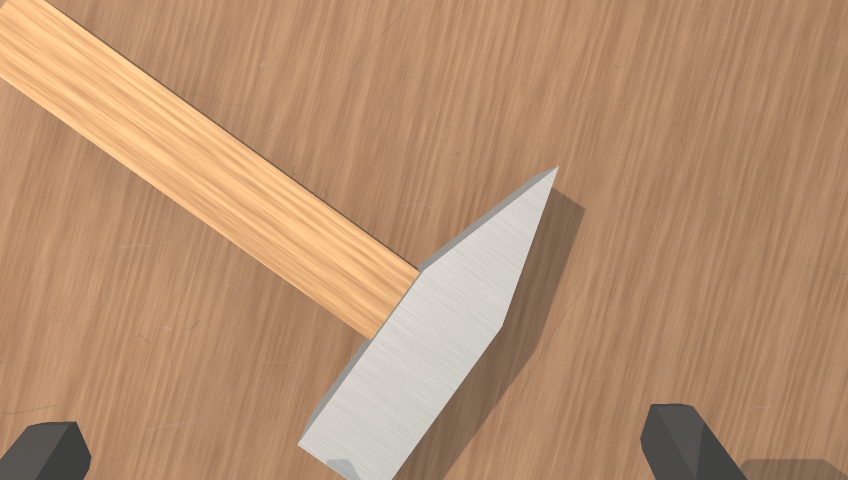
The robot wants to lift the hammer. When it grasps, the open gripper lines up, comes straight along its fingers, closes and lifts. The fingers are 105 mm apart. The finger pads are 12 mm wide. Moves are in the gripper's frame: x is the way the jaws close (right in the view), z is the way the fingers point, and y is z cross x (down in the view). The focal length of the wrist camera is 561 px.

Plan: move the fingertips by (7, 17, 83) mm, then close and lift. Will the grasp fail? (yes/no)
yes

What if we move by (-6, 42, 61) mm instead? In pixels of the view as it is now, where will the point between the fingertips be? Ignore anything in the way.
(361, 367)

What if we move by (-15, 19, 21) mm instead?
(312, 415)

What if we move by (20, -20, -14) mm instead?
(500, 408)
